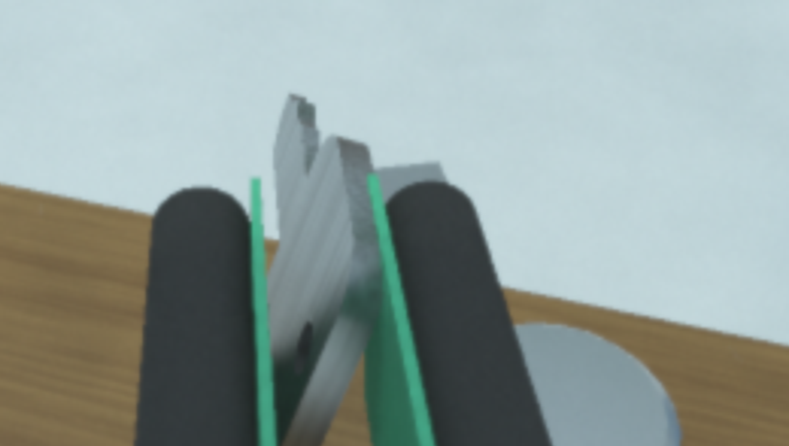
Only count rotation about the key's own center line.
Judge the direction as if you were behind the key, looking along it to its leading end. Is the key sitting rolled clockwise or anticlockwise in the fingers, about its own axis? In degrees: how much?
19.7° clockwise

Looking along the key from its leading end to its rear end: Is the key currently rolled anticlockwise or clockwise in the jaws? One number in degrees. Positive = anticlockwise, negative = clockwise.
19.7

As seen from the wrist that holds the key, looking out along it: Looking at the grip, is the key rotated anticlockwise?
no

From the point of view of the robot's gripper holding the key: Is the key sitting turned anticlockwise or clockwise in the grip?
clockwise
